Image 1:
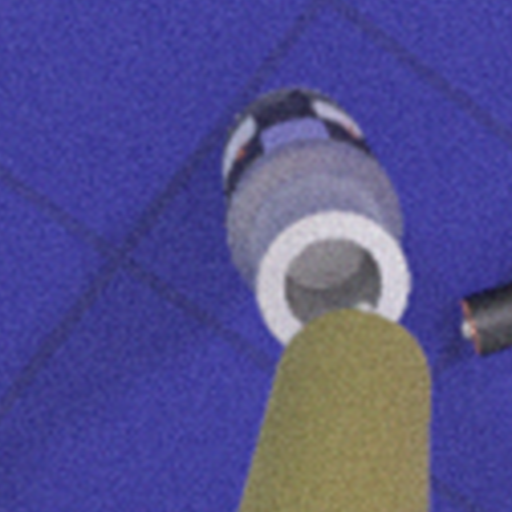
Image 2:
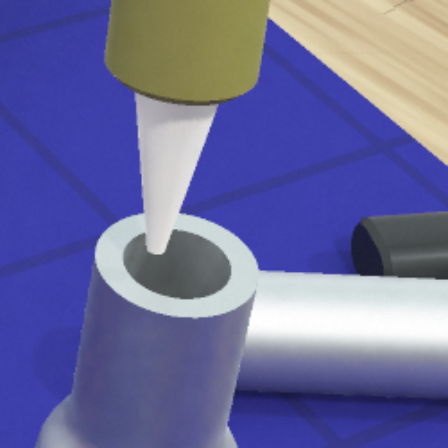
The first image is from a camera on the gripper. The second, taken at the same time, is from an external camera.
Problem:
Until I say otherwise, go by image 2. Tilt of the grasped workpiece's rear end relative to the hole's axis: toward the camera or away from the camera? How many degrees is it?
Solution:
9° away
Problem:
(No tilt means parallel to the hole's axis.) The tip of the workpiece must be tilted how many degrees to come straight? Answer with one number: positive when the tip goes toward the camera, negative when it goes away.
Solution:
-9°
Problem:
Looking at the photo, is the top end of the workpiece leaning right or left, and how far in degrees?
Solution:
Left, 2°
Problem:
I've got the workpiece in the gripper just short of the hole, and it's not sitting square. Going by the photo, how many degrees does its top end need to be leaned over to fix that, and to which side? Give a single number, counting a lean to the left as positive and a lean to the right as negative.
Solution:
-2°
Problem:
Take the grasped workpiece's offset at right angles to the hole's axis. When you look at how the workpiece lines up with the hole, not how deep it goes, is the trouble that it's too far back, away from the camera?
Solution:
No
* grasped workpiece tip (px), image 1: (363, 310)
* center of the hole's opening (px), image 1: (333, 286)
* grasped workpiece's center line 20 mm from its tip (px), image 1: (353, 380)
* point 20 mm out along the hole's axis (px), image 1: (349, 338)
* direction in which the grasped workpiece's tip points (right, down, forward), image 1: [0.00, -0.16, 0.99]
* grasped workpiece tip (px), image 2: (155, 249)
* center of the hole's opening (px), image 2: (177, 263)
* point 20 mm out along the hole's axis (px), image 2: (207, 106)
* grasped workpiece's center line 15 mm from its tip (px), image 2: (174, 118)
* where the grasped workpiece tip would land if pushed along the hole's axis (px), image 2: (151, 275)
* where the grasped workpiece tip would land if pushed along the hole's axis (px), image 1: (360, 301)
